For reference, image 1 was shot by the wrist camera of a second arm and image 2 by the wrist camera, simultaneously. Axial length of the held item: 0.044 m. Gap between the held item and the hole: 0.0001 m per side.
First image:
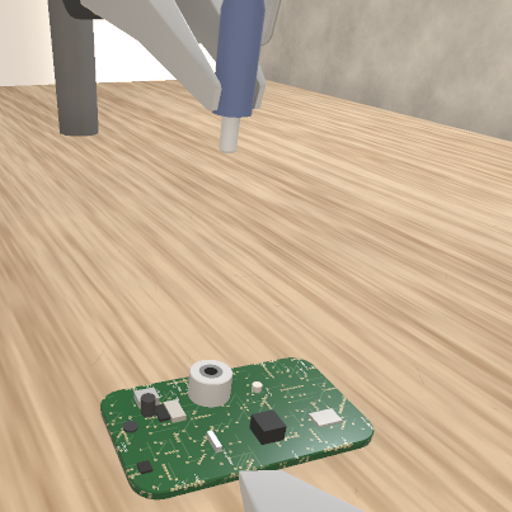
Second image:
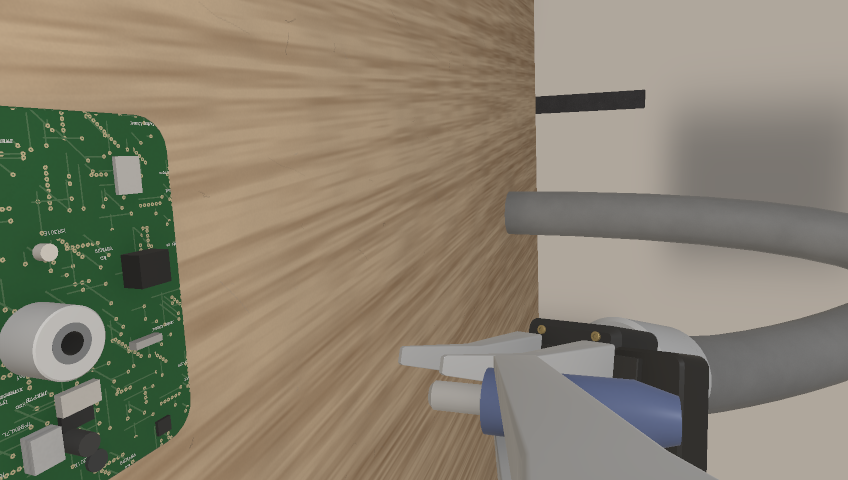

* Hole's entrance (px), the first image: x=210, y=371
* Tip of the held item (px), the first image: x=227, y=151
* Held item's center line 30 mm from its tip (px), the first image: x=239, y=37
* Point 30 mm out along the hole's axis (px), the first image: x=216, y=307
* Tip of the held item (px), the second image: x=431, y=394
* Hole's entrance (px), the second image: x=72, y=343
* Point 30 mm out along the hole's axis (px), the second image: x=170, y=356
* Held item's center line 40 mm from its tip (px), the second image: x=655, y=417
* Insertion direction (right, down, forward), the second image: [-0.94, -0.02, 0.35]
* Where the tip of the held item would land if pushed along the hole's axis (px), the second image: x=98, y=350
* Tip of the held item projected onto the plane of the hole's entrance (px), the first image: x=208, y=381

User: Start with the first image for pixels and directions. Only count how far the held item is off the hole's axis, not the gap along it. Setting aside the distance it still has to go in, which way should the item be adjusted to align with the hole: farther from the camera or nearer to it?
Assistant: Farther

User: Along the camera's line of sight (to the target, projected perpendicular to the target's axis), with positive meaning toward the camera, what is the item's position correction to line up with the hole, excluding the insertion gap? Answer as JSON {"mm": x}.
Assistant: {"mm": -7.4}

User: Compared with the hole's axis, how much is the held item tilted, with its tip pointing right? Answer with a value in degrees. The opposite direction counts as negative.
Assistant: -1.5

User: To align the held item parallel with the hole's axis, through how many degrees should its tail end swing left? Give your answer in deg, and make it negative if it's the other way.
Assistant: 1.5
